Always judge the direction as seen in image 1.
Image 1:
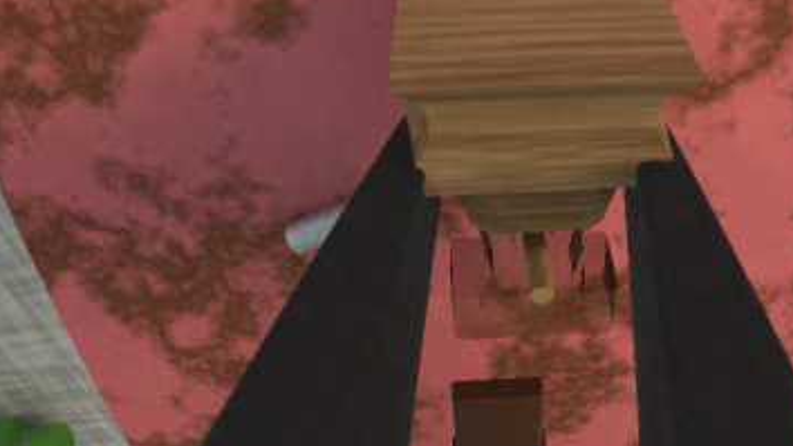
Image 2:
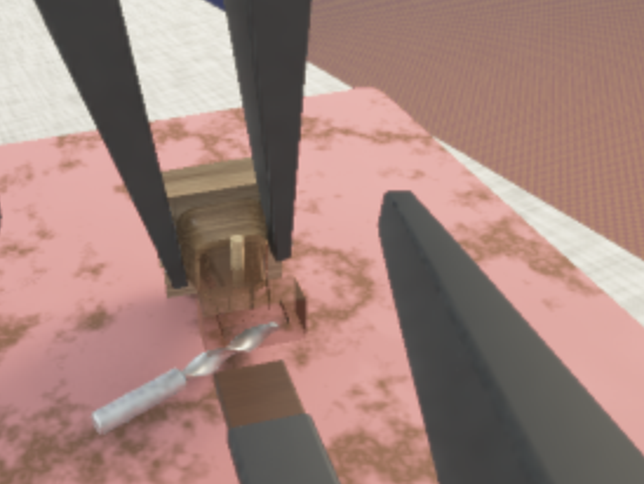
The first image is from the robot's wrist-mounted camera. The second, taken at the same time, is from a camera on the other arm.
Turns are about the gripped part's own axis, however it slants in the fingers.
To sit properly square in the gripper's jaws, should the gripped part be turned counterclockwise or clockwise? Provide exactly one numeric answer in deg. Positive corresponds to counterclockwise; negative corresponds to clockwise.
-6.4

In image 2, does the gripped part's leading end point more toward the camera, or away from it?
toward
